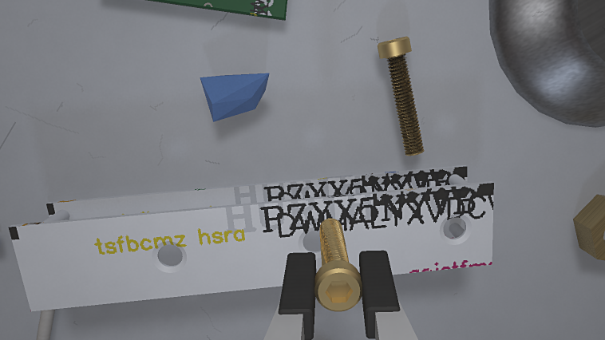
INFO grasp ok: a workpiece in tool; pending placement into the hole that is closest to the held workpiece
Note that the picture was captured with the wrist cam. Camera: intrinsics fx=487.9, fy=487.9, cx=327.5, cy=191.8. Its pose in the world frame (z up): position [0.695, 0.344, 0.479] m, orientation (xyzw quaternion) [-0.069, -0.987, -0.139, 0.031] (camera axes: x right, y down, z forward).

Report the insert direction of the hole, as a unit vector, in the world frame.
[0.00, 0.00, -1.00]
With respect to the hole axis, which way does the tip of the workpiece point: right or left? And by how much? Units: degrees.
2 degrees right
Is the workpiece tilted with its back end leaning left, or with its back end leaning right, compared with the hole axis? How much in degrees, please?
2 degrees left
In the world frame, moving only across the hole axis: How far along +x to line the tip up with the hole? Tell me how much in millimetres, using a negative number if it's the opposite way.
6
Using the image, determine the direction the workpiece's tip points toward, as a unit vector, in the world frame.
[-0.04, -0.01, -1.00]
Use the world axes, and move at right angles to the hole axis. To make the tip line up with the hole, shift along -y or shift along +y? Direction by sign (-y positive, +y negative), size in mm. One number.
-8
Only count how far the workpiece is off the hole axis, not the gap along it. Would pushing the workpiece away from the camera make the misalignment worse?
No
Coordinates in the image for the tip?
(330, 228)
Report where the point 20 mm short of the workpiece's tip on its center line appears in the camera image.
(333, 252)
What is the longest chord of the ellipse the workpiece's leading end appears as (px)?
22
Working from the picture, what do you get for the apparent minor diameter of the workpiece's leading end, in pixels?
21
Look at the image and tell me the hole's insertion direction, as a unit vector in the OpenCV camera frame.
[-0.08, -0.27, 0.96]
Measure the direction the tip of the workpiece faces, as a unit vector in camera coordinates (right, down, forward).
[-0.04, -0.29, 0.96]
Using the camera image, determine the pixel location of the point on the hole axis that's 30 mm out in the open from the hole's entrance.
(320, 279)
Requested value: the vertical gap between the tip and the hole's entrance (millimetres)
10
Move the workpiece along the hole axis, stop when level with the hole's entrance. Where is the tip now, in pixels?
(328, 219)
